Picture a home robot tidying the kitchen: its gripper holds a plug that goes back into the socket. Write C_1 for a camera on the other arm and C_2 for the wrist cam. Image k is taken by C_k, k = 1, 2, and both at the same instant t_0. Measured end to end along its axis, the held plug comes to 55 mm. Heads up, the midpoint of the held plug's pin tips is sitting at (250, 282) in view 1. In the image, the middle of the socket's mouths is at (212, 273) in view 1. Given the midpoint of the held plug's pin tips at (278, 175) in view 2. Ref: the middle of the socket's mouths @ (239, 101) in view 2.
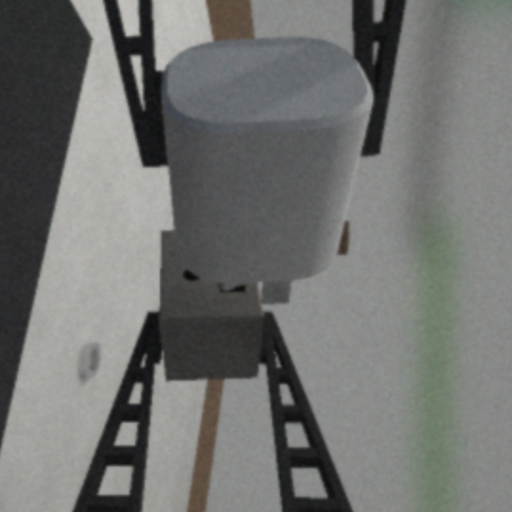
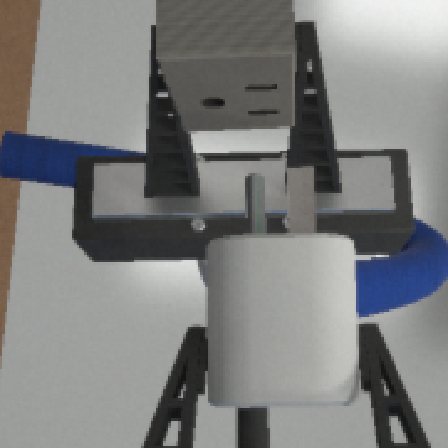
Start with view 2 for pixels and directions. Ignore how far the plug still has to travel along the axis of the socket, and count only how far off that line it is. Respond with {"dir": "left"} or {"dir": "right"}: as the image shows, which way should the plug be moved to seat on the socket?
{"dir": "left"}
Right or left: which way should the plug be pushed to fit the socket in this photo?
It should be pushed to the left.
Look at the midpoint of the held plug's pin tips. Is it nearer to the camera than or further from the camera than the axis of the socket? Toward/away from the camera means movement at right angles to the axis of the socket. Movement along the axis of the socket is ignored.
further
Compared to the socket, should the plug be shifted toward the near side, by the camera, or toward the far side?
Toward the near side, 15.5 mm.
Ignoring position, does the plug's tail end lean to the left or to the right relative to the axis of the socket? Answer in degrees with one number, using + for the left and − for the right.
1
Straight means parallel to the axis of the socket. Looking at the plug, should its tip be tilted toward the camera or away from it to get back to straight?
away
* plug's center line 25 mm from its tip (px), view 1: (255, 206)
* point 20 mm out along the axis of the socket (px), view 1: (213, 219)
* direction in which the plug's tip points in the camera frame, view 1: [0.05, 0.69, 0.73]
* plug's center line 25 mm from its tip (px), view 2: (281, 276)
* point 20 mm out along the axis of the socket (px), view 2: (241, 186)
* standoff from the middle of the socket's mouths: 12.3 mm
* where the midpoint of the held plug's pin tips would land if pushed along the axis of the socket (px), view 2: (277, 128)
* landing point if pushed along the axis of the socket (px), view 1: (247, 315)
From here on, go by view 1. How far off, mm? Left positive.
-9.9 mm
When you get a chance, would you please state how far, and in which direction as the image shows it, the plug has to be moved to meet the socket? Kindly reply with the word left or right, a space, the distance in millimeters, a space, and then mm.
left 9.9 mm
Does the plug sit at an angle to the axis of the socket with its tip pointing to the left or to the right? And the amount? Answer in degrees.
right, 1°
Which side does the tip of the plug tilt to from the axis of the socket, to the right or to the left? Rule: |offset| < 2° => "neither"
neither
